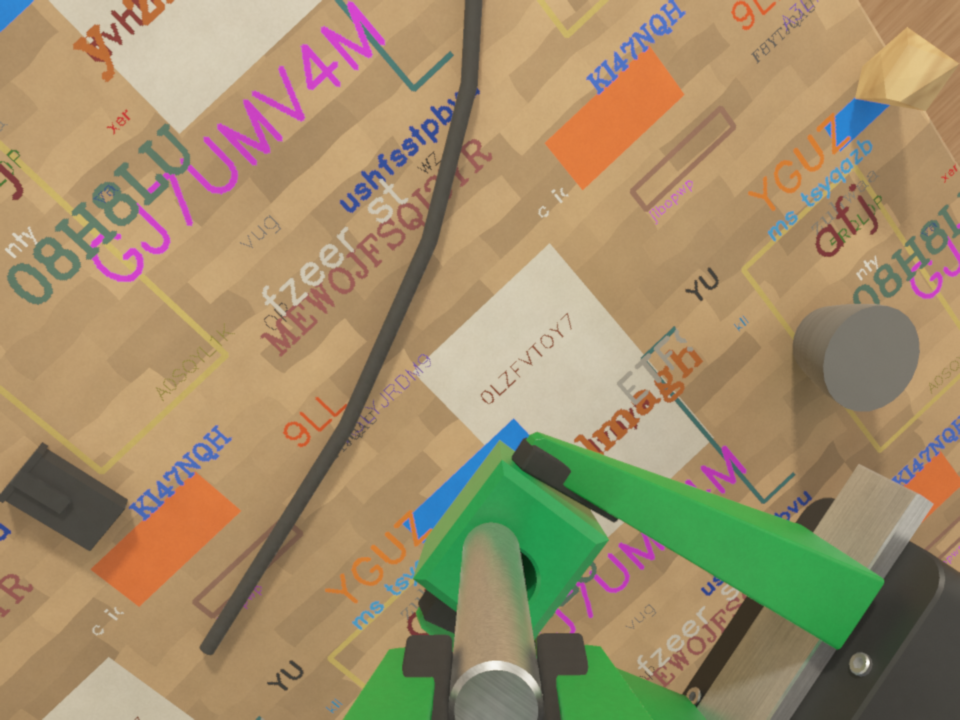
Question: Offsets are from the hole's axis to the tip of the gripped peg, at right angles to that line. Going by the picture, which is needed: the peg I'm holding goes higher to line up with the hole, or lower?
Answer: lower
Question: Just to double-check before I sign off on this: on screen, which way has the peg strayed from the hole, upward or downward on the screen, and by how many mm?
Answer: Upward, 7 mm
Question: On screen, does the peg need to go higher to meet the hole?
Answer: No
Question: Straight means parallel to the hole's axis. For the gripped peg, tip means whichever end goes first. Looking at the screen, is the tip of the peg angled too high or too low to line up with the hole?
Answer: Too high
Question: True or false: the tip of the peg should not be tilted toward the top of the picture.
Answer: True
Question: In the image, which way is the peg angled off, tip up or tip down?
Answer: Tip up
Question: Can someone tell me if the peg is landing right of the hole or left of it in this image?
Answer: It's landing left of it.
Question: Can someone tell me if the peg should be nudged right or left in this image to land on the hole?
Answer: It should be nudged right.
